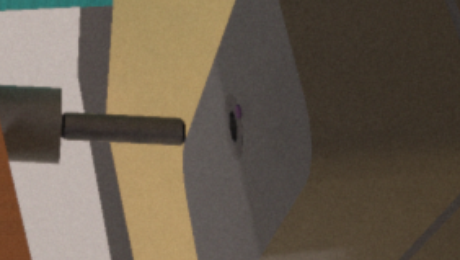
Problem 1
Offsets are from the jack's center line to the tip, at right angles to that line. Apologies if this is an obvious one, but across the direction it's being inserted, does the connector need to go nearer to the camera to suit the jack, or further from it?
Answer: further
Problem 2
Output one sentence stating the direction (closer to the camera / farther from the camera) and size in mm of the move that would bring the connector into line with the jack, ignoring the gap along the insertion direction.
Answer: Move it 4 mm farther from the camera.
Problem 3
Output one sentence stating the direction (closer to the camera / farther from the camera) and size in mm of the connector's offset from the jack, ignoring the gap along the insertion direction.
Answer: The connector is 4 mm closer to the camera.
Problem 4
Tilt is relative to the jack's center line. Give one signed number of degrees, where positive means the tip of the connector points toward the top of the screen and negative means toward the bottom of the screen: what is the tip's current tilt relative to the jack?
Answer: -6
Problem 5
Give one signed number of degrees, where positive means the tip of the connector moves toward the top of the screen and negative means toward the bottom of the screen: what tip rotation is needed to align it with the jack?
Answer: 6
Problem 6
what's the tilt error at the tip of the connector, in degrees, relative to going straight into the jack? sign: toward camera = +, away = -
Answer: +4°
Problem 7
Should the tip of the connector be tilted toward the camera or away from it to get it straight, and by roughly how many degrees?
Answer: Away from the camera, 4°
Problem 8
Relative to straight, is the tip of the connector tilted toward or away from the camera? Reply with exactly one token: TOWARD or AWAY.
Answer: TOWARD
